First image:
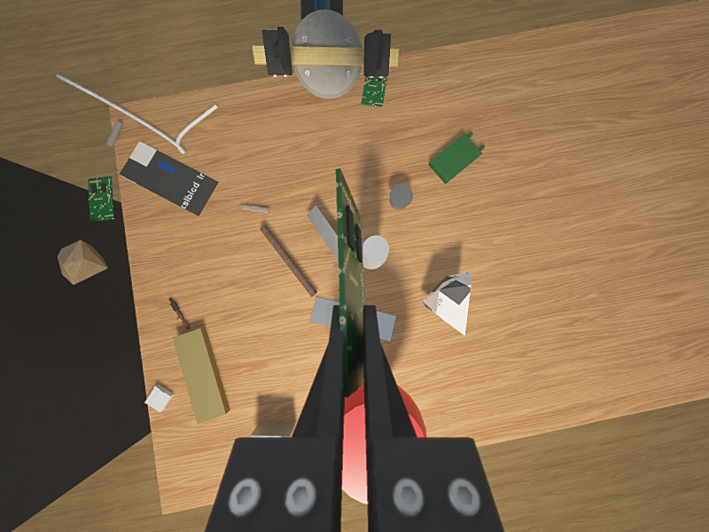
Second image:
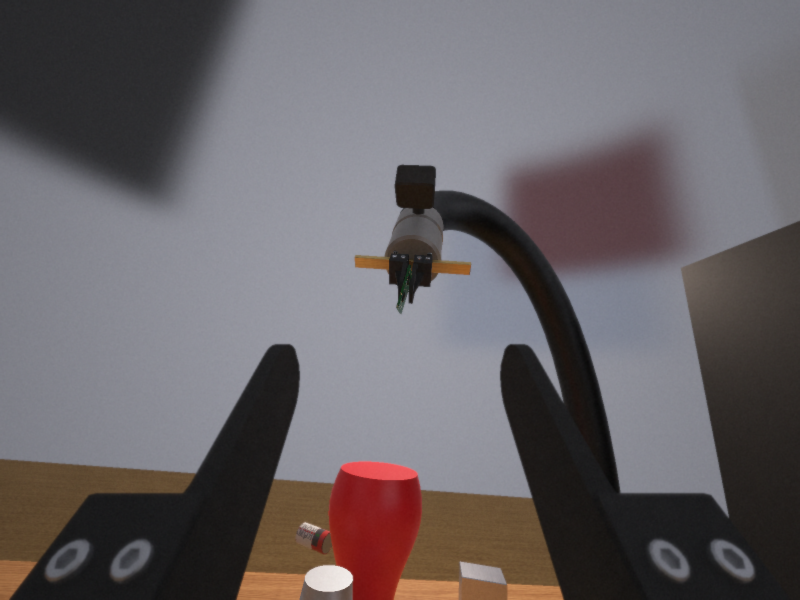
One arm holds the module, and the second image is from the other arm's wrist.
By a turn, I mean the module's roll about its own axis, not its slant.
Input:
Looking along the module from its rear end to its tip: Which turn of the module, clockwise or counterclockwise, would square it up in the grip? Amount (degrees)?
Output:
12° clockwise

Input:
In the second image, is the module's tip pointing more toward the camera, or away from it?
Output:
toward

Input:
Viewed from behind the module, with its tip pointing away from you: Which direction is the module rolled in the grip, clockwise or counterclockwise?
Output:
counterclockwise

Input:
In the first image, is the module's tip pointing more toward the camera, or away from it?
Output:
away

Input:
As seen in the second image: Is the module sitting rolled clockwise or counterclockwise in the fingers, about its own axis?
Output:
clockwise

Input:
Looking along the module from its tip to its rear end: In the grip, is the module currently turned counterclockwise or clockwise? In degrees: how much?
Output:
12° clockwise
